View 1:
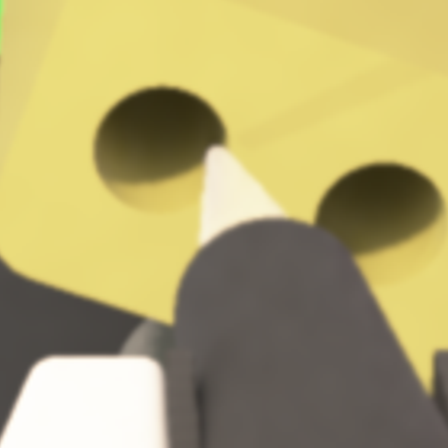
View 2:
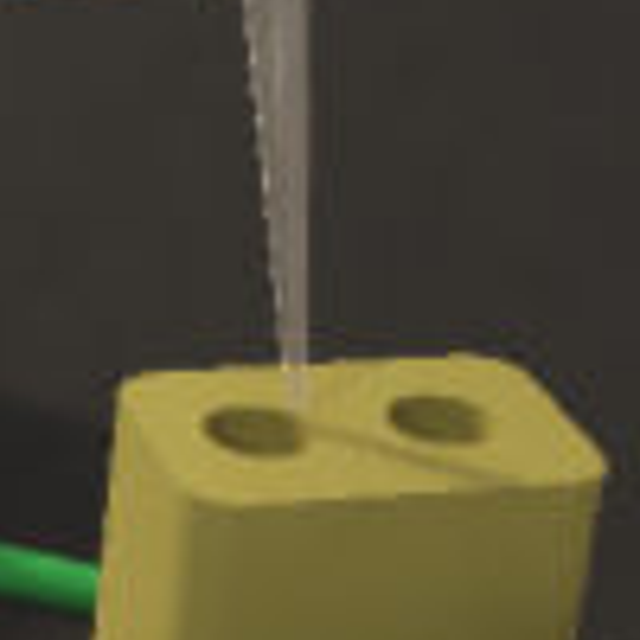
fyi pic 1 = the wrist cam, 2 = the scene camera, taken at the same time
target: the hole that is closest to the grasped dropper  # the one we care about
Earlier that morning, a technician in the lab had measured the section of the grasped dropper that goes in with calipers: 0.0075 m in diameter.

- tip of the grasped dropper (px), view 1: [218, 157]
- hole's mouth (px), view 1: [161, 150]
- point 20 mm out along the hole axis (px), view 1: [171, 269]
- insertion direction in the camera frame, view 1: [0.00, -0.48, 0.88]
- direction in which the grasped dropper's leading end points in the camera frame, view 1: [0.01, -0.26, 0.97]
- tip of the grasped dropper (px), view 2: [296, 409]
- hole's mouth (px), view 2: [259, 431]
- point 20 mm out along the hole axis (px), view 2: [286, 210]
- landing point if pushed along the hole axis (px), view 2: [295, 421]
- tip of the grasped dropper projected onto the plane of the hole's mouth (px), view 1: [217, 151]

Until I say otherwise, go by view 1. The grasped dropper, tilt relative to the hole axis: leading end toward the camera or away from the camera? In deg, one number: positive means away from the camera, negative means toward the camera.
14

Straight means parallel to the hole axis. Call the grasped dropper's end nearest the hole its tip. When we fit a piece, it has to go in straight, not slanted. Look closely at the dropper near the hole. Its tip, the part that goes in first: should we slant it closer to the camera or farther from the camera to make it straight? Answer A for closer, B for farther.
A

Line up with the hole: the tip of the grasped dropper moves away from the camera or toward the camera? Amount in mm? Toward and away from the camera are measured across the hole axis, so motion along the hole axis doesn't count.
toward, 0.5 mm

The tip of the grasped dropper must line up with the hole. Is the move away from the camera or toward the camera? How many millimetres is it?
toward, 0.5 mm

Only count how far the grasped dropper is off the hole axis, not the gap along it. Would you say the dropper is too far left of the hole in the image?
No

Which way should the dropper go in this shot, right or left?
It should go left.
